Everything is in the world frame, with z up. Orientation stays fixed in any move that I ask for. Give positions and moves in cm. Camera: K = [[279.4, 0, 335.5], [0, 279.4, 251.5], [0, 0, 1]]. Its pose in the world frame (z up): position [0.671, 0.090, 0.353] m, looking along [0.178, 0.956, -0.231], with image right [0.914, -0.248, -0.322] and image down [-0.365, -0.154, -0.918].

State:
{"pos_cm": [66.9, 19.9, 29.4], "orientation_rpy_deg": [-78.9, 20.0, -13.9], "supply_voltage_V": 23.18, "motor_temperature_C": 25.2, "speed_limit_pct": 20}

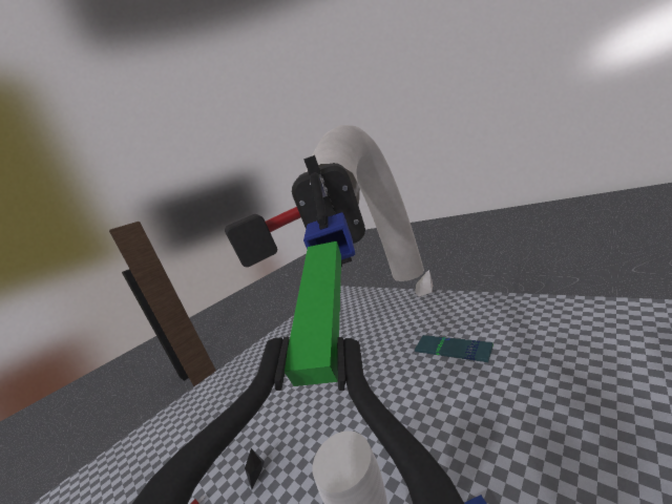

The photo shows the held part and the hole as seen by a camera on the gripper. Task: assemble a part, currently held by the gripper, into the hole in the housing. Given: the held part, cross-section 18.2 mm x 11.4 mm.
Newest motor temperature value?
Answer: 25.2 C
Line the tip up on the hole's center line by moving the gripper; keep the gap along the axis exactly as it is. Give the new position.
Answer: [67.1, 19.9, 29.1]
